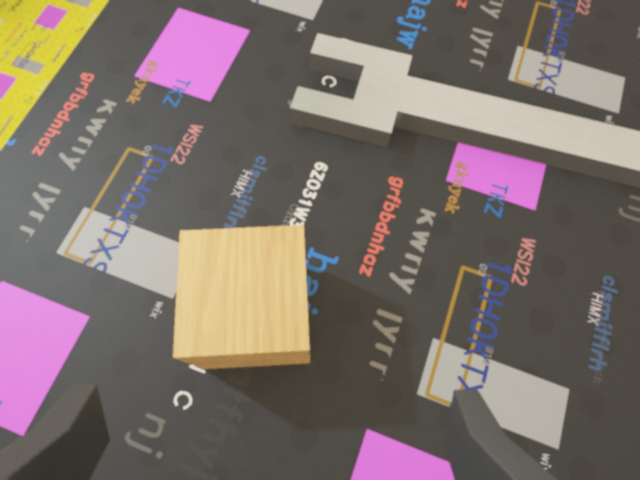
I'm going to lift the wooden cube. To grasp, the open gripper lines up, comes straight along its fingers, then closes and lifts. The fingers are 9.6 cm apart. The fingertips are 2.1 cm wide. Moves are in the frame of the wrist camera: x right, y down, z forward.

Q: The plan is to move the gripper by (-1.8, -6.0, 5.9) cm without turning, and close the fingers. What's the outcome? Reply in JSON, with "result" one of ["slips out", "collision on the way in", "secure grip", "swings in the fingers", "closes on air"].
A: {"result": "secure grip"}

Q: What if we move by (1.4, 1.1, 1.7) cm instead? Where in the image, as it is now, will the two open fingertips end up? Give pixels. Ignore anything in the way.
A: (174, 427) and (477, 431)

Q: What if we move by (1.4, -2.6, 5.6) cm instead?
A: (204, 296) and (443, 300)
